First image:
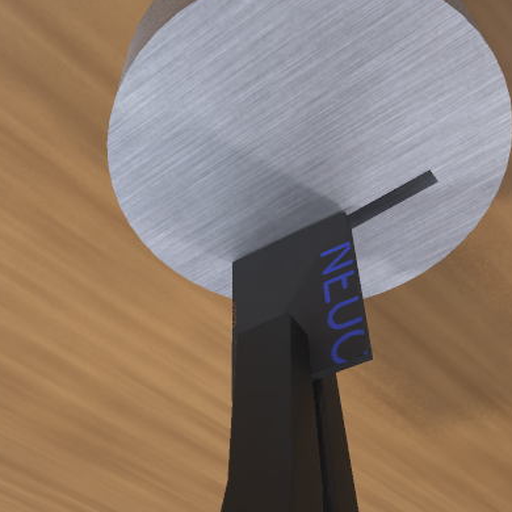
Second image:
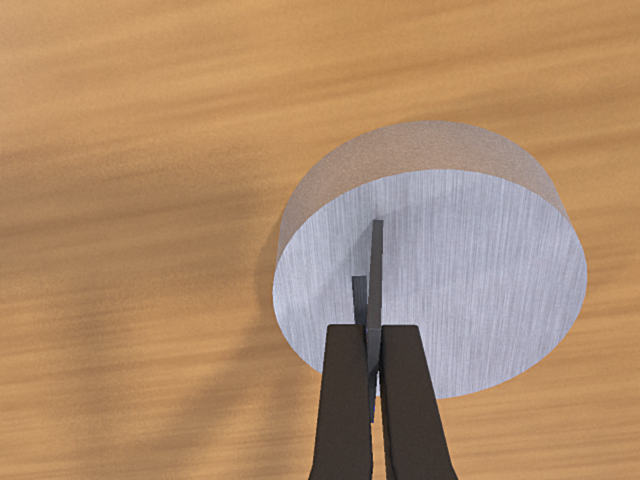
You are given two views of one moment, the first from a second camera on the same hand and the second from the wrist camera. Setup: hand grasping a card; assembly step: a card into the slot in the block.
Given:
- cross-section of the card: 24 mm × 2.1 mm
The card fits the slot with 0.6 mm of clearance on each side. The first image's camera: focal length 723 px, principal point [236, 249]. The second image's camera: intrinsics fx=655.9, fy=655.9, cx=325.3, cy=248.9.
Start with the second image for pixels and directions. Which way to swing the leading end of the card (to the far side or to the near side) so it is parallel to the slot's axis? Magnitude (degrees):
2° to the near side
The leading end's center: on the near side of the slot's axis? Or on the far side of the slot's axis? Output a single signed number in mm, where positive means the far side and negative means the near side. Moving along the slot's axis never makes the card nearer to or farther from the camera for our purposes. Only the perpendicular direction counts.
-16
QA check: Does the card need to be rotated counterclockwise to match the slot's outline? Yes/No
Yes
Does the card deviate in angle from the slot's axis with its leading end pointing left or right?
Right
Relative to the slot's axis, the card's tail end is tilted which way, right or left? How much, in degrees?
3° left
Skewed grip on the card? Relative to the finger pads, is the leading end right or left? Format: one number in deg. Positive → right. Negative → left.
4
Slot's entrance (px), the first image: [371, 210]
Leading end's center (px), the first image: [289, 240]
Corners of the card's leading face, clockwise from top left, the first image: [232, 261], [344, 210], [349, 217], [238, 267]
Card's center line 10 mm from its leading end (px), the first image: [292, 279]
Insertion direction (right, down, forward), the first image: [0.00, -0.65, 0.76]
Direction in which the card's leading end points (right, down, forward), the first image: [0.00, -0.70, 0.72]
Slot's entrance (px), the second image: [361, 317]
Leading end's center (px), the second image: [375, 265]
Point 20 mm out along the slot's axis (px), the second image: [363, 386]
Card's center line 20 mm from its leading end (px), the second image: [372, 331]
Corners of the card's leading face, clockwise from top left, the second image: [372, 218], [383, 219], [376, 308], [367, 307]
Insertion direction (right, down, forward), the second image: [0.02, -0.63, 0.78]
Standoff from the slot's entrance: 1 mm
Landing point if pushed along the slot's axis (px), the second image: [374, 264]
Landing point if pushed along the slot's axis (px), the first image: [289, 238]
